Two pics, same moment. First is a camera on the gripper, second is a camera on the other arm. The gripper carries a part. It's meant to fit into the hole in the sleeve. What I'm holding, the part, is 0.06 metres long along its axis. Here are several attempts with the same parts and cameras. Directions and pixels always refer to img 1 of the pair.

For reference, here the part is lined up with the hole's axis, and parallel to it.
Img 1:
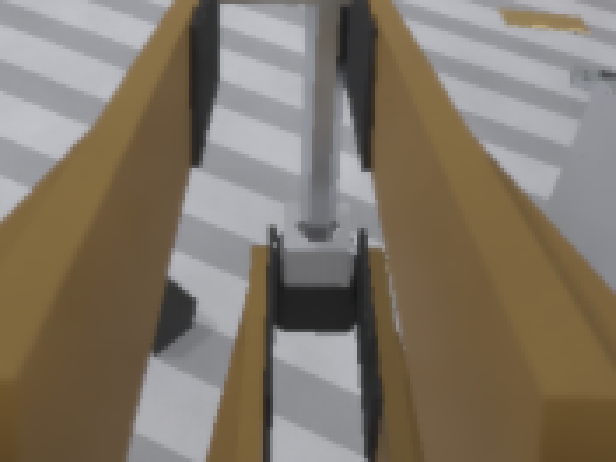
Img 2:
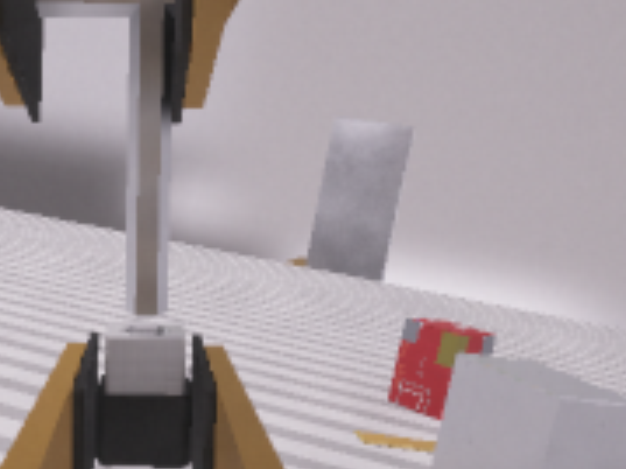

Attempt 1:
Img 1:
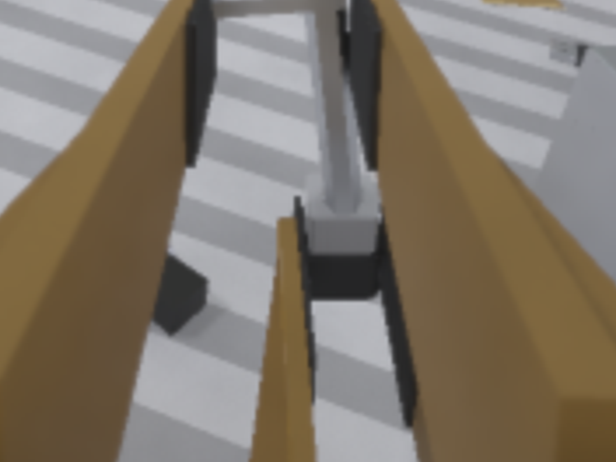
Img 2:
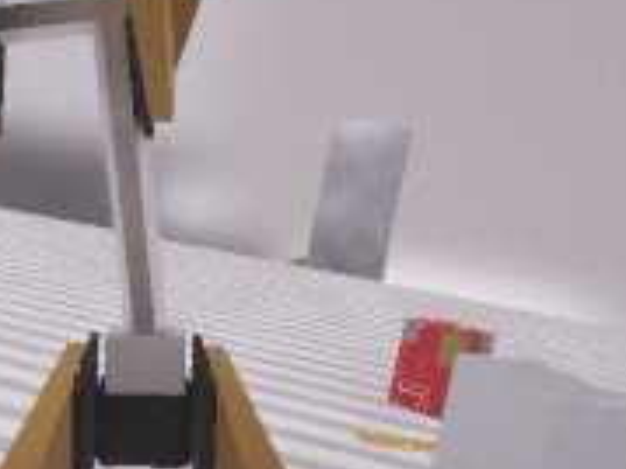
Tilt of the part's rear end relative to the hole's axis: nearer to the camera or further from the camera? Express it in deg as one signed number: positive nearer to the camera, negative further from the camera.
5

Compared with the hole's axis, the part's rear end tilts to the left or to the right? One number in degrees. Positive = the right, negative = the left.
-6
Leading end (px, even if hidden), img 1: (343, 203)

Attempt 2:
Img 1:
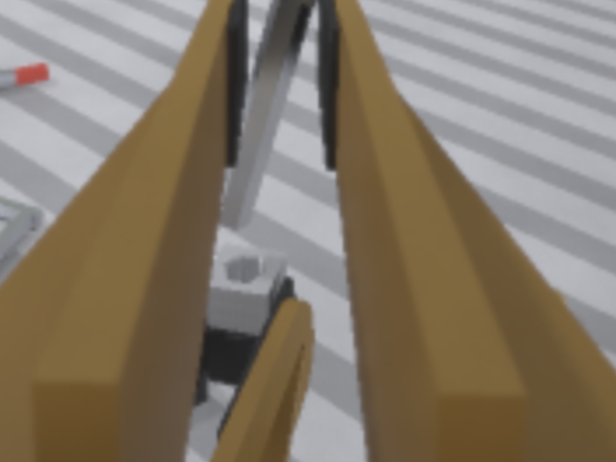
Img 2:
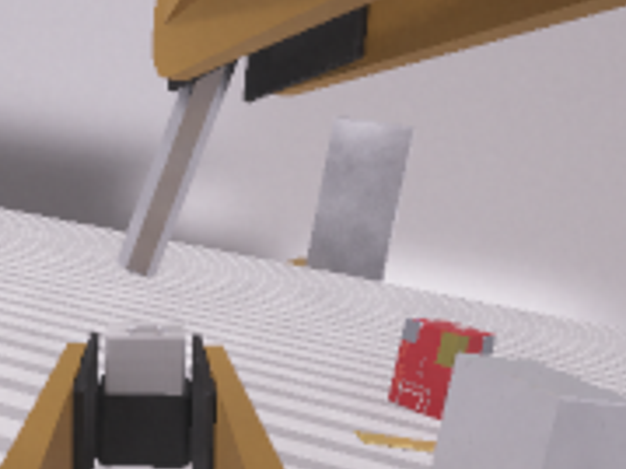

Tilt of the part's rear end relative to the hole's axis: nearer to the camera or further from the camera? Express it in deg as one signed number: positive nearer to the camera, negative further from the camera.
8

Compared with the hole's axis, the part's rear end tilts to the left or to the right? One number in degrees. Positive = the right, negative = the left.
18
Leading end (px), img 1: (231, 218)

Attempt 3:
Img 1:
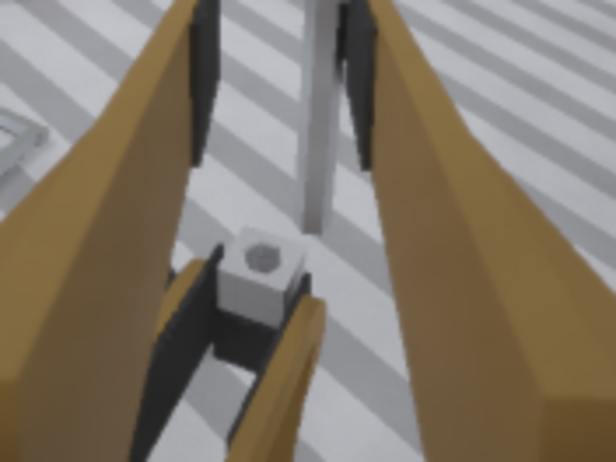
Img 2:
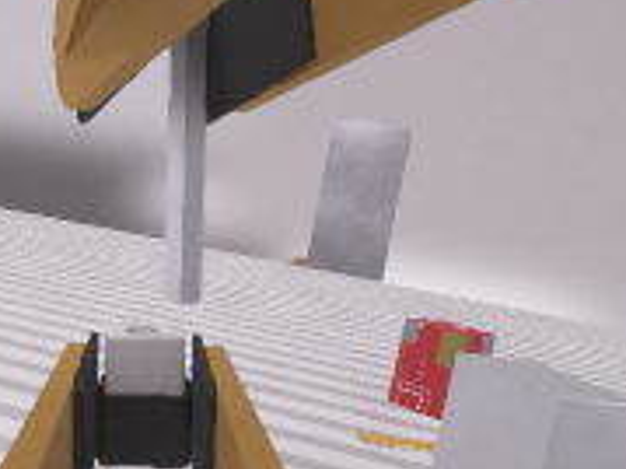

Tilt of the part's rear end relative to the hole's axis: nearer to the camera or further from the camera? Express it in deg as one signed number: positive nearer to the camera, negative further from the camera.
0

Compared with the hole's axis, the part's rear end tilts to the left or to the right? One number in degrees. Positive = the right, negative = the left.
0
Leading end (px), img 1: (311, 224)

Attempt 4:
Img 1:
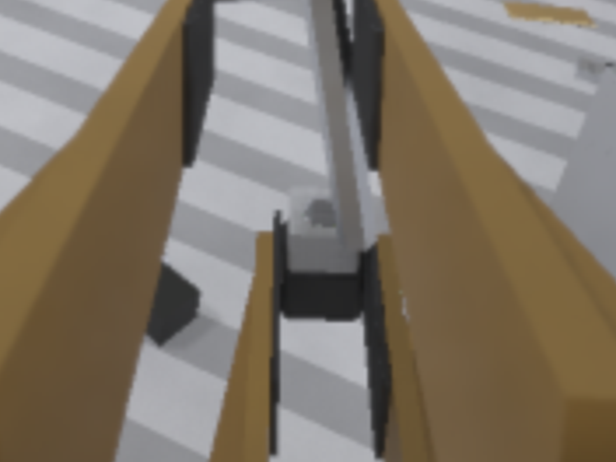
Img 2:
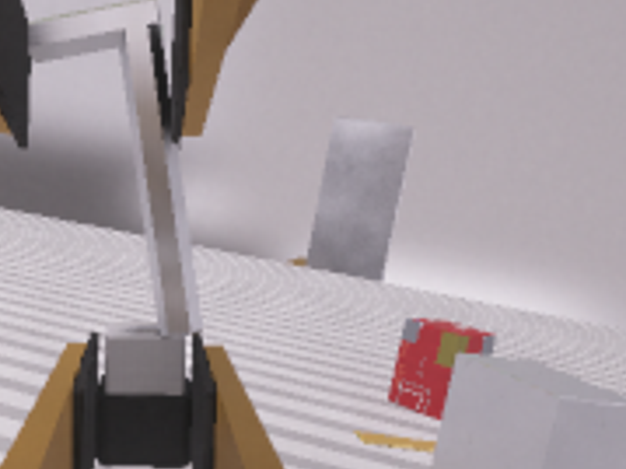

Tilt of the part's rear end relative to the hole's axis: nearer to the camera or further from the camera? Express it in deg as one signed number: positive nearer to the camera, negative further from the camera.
-11

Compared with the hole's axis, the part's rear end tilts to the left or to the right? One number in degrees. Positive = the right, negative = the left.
-10
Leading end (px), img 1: (357, 241)

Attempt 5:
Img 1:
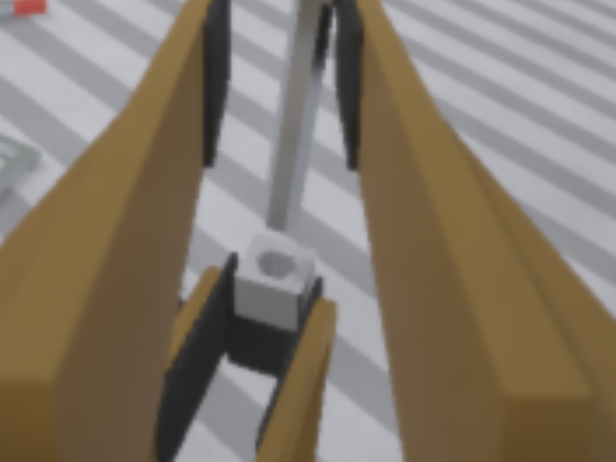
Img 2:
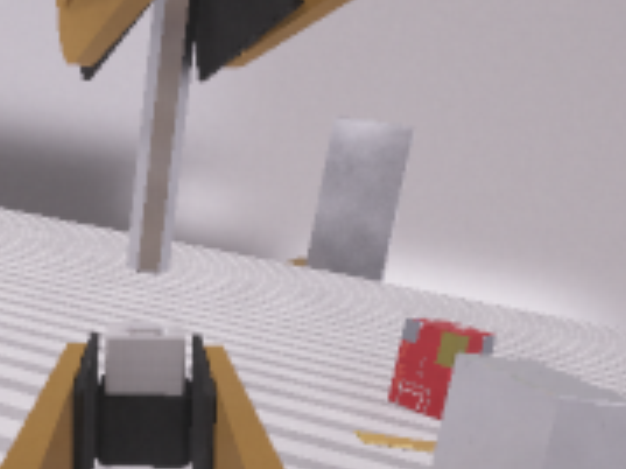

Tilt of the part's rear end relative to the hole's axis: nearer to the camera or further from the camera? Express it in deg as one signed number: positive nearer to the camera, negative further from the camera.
2

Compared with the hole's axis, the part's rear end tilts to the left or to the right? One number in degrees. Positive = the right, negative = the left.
5
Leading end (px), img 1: (279, 221)
